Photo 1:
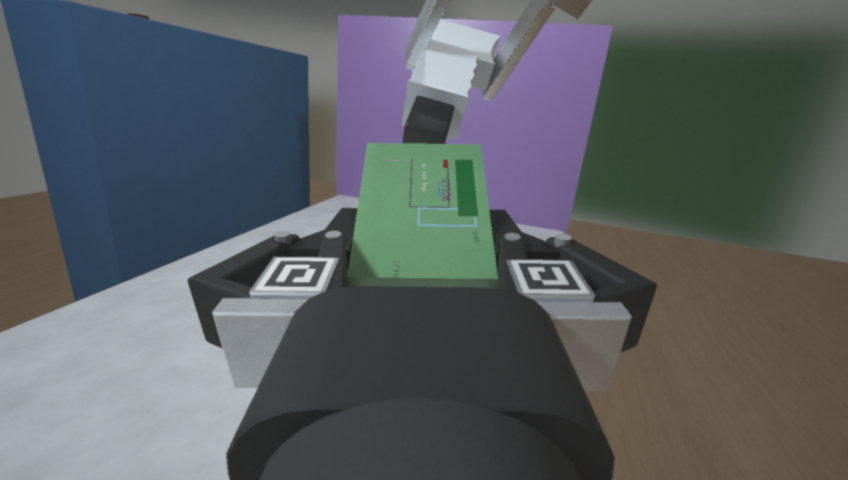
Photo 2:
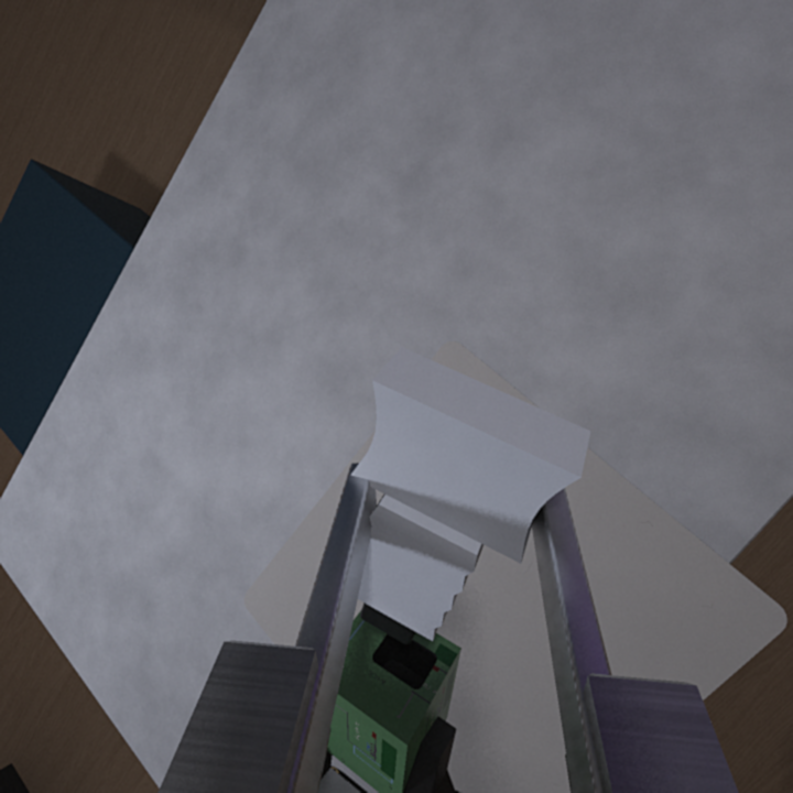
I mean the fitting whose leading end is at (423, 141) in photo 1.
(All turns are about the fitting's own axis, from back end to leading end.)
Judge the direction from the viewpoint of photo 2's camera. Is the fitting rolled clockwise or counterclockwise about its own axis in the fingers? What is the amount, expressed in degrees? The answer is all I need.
Clockwise, 18°

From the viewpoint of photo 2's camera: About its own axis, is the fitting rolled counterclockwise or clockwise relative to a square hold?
Clockwise
